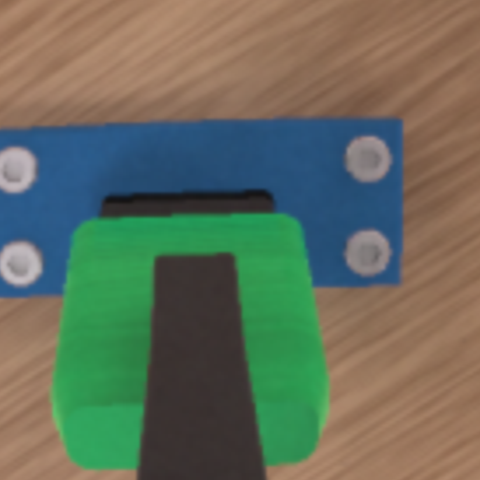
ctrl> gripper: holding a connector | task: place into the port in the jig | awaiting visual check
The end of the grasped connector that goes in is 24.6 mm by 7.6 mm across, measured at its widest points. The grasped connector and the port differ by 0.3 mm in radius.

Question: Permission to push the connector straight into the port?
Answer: No. Tilt the connector's back end 20 degrees up in the image, pivoting on its leading end. Then push it straight in.
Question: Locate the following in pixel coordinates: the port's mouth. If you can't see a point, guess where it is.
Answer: [188, 219]
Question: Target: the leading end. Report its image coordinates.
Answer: [187, 223]
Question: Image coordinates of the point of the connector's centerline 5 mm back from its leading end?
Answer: [187, 241]
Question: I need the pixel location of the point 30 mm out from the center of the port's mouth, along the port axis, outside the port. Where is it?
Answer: [188, 256]
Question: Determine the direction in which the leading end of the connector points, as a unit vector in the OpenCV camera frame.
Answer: [-0.02, -0.62, 0.78]
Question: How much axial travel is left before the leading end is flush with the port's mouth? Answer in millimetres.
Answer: Unclear when looking along the axis: about 0 to 10 mm. A look from the side would help.
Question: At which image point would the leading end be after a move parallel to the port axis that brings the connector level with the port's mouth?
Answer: [187, 219]
